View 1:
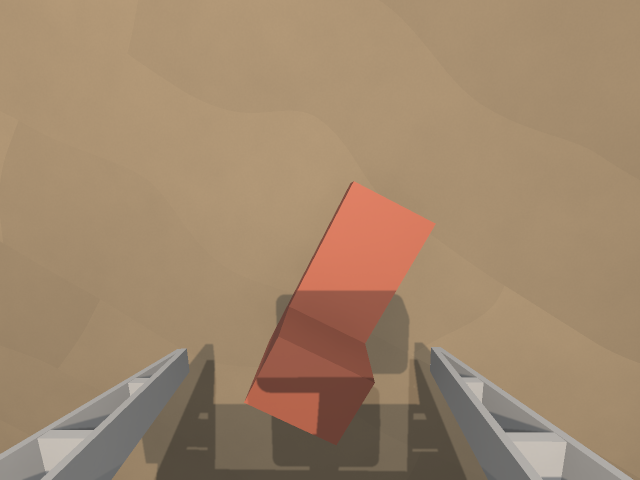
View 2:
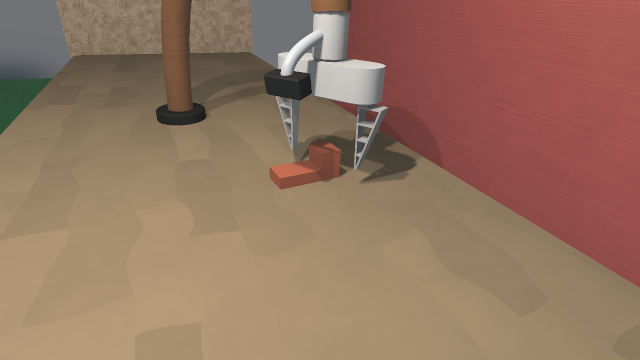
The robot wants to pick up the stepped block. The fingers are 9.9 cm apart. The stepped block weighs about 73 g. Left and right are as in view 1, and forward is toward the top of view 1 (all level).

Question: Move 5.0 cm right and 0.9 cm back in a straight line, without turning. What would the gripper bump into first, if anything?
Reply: The stepped block
